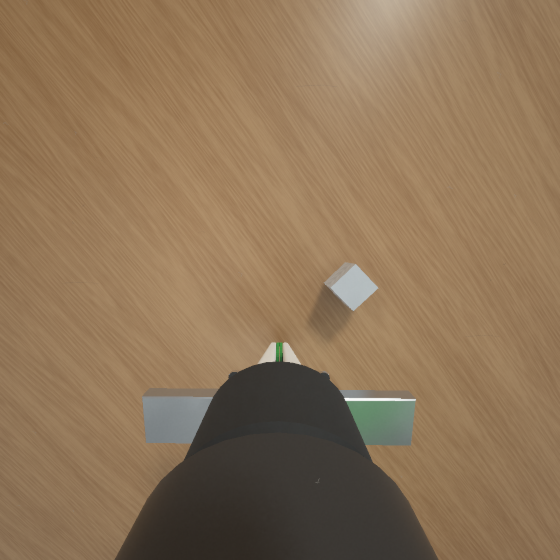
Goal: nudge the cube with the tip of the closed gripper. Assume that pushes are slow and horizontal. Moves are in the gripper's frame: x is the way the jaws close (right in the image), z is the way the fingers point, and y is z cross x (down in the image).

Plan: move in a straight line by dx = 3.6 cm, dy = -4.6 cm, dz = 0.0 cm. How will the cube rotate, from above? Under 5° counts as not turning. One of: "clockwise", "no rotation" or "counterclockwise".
clockwise

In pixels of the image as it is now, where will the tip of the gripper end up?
(336, 285)
